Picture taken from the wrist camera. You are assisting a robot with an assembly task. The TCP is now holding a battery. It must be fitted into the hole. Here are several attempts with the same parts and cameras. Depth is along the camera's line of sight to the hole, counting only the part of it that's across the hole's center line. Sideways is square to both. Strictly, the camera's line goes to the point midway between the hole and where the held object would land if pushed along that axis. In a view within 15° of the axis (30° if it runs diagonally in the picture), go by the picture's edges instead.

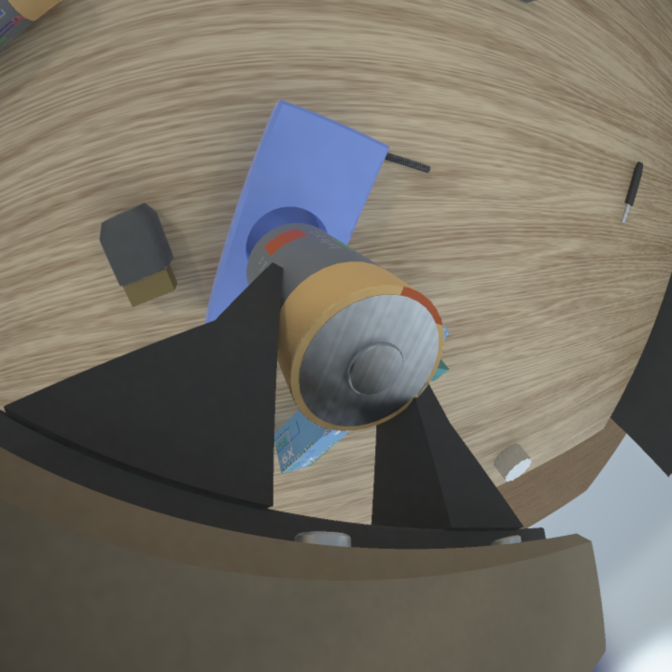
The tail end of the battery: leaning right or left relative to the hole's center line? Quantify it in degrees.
5 deg right

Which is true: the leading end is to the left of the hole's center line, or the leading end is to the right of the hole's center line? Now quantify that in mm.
1.8 mm left

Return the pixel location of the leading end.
[294, 270]

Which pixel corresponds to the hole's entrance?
[288, 248]

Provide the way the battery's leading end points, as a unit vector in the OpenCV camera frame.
[-0.35, -0.46, 0.81]

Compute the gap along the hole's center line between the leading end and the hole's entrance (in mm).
20.0

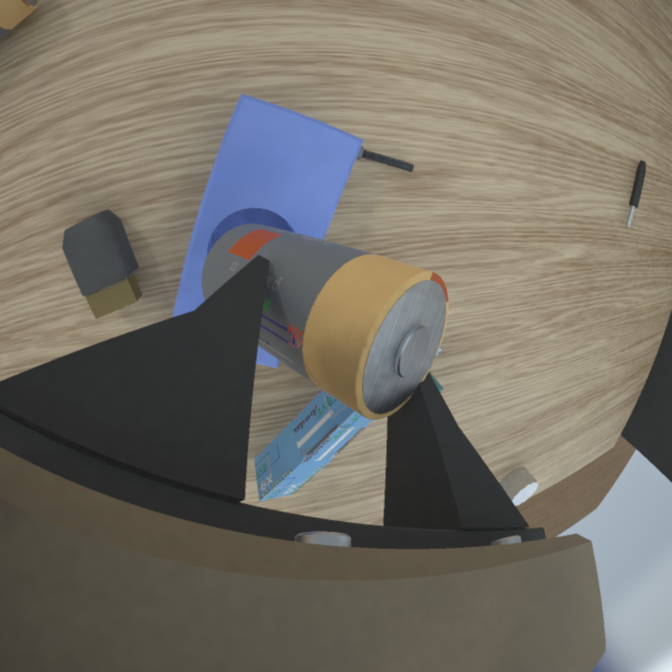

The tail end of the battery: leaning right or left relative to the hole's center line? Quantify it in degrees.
30 deg right

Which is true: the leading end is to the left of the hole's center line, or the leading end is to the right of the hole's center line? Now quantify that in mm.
2.6 mm left

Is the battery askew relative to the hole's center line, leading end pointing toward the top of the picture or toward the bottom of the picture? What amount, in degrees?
3 deg up

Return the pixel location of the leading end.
[247, 274]

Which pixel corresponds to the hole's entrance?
[253, 254]

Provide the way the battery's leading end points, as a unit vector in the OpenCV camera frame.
[-0.71, -0.37, 0.60]

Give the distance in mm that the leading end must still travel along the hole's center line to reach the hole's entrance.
Hard to tell from nearly end-on: roughly 10 to 24 mm. A side view would settle it.
